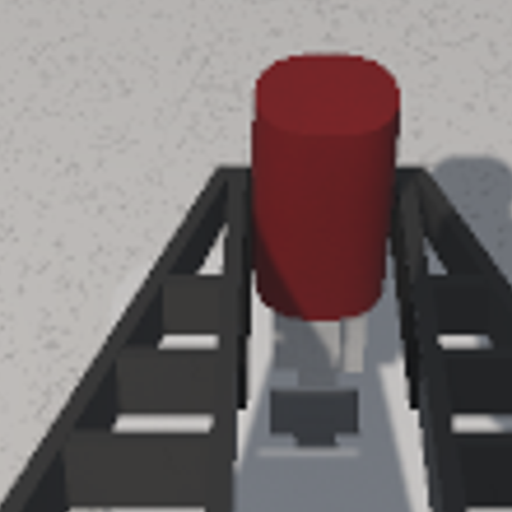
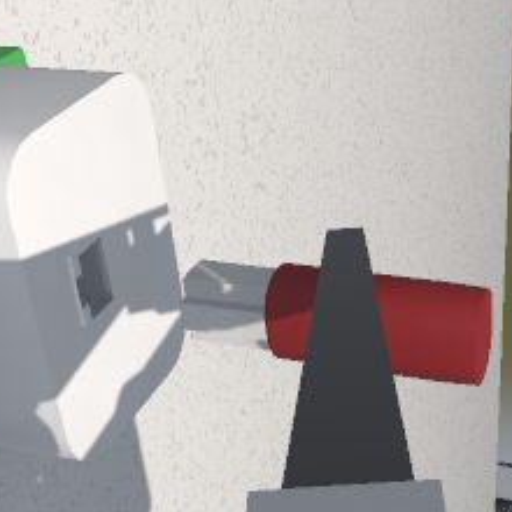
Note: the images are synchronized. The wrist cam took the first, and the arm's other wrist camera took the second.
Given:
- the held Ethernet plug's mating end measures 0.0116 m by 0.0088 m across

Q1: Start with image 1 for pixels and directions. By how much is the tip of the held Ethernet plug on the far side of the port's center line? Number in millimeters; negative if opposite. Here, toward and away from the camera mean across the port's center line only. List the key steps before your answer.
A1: Image 1: tip at (316, 350), port at (314, 411)
Image 2: tip at (195, 299), port at (96, 278)
Let g be the gap along the axis, d the offset away from image 1's camera, and s the offset to the right in image 1
s ≈ 0.0 mm
In image 1 it looks 7.8 mm out along the axis: 0.51 g + 0.86 d = 7.8
In image 2 it looks 16.1 mm out along the axis: 0.86 g + 0.45 d + 0.26 s = 16.1
Solving: g = 20.3 mm, d = -2.9 mm
Answer: -2.9
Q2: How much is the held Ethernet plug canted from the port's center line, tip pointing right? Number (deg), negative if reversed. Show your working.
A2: Tip at (316, 350)
30 mm back along its center line: (322, 204)
If it were straight, that would be at (319, 205)
The difference has a component of 2.6 px right
At about 8.7 px/mm, that's 2.6 / 8.7 = 0.3 mm
Its rear end leans asin(0.3 / 30) = 1° that way, so its tip points left
Answer: -1
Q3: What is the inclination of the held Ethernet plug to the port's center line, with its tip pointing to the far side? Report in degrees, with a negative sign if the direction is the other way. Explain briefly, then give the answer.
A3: If it were straight, the held Ethernet plug would be seen about 33° from end-on
It's seen about 33° from end-on
Its rear end leans 33 - 33 = 0°
Answer: 0
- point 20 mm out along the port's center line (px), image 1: (316, 331)
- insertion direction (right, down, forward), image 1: [0.00, 0.70, 0.71]
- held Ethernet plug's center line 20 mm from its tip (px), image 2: (308, 314)
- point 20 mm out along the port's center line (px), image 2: (201, 291)
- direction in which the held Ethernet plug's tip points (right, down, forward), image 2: [-0.95, -0.13, 0.27]
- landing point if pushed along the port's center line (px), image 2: (87, 285)
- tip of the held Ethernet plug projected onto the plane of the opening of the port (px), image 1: (314, 430)
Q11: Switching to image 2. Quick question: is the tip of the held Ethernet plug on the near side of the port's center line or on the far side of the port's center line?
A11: near side
